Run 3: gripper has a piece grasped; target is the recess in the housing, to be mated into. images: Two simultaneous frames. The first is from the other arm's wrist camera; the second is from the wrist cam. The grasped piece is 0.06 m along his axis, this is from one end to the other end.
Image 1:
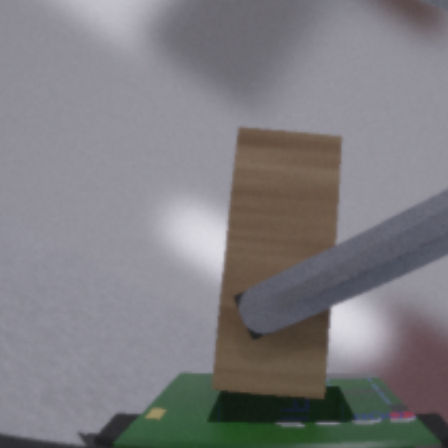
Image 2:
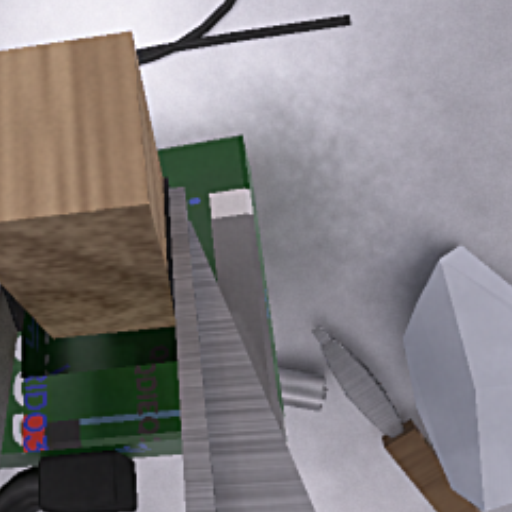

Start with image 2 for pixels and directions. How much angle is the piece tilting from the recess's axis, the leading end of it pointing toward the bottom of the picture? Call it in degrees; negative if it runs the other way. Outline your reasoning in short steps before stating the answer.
Leading end at [112, 270]
50 mm back along its center line: [58, 159]
If it were straight, that would be at [17, 138]
The difference has a component of 25.3 px toward the bottom of the picture
At about 6.25 px/mm, that's 25.3 / 6.25 = 4.0 mm
Its tail end leans asin(4.0 / 50) = 5° that way, so its leading end points toward the top of the picture
Answer: -5
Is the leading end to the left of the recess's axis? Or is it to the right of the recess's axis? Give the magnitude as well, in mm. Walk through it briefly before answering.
Leading end at [112, 270], recess at [95, 293]
Gap along the axis ≈ 2.6 mm
Pushed straight in, it lands at [115, 275]
Its miss has a component of 20.5 px right
Scale that way ≈ 4.96 px/mm
Offset = 20.5 / 4.96 = 4.1 mm
Answer: right, 4.1 mm
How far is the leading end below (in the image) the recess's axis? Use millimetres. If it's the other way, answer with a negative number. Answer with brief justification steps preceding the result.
Leading end at [112, 270], recess at [95, 293]
Gap along the axis ≈ 2.6 mm
Pushed straight in, it lands at [115, 275]
Its miss has a component of 15.8 px toward the top of the picture
Scale that way ≈ 4.77 px/mm
Offset = 15.8 / 4.77 = 3.3 mm
Answer: -3.3
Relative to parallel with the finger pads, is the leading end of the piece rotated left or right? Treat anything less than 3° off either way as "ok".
ok
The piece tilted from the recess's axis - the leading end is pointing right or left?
left
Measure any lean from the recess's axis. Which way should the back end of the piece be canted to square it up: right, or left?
It should be canted left.
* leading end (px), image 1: [267, 387]
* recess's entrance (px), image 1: [281, 402]
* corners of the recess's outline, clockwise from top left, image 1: [222, 386], [339, 386], [357, 421], [206, 421]
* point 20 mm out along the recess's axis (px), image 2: [62, 254]
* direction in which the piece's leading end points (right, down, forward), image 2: [0.17, 0.37, 0.92]
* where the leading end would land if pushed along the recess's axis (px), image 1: [267, 397]
